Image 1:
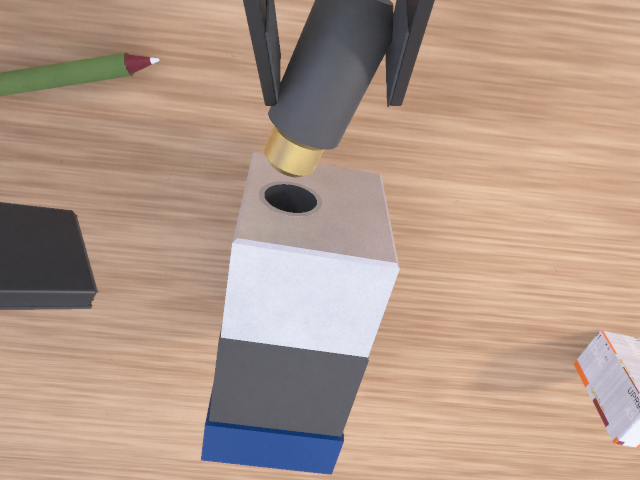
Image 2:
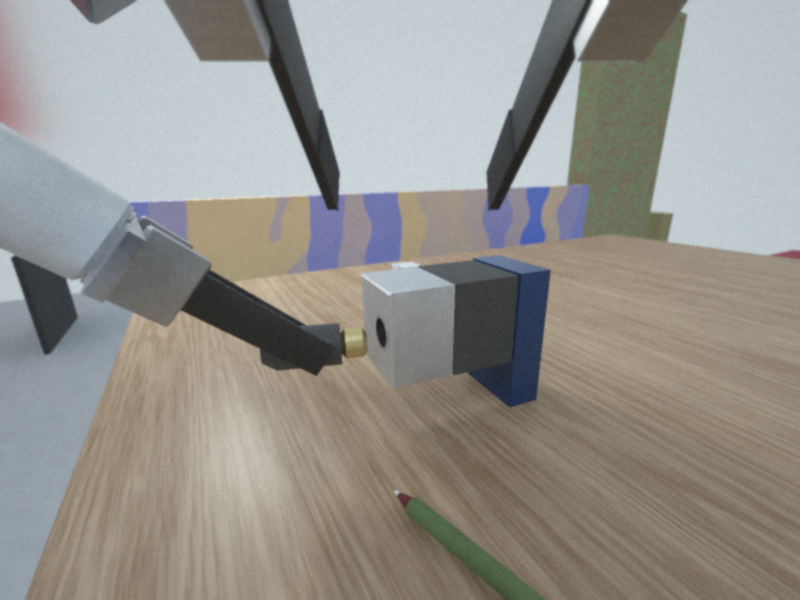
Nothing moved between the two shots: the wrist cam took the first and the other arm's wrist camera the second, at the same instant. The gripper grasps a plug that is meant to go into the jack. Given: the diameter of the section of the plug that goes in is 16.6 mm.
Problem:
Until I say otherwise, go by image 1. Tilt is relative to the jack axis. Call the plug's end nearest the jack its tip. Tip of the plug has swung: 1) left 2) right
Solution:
1
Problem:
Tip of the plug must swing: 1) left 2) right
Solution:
2
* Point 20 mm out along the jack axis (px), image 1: (301, 140)
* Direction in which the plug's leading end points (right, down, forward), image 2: [0.98, -0.07, 0.16]
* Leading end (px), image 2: (366, 341)
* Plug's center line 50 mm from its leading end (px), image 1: (359, 9)
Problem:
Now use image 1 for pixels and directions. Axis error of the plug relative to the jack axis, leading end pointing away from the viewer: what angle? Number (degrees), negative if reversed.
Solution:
-0.7
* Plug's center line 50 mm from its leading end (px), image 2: (271, 349)
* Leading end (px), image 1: (286, 166)
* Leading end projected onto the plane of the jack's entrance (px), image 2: (383, 338)
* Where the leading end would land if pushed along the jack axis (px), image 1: (281, 192)
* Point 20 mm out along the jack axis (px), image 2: (346, 338)
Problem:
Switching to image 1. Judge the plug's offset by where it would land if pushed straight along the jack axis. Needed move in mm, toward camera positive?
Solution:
2 mm
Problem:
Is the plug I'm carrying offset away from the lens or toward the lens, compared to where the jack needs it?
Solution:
It's offset away from the lens.
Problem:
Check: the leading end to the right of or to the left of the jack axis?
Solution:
Left
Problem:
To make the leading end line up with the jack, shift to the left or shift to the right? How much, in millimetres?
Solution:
Right, 3 mm
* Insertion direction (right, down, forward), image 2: [0.92, -0.14, 0.38]
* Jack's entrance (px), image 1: (290, 198)
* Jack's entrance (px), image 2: (381, 332)
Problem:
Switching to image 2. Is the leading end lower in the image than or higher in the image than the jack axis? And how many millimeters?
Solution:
Lower, 3 mm
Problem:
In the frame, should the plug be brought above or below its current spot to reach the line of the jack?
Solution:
Above
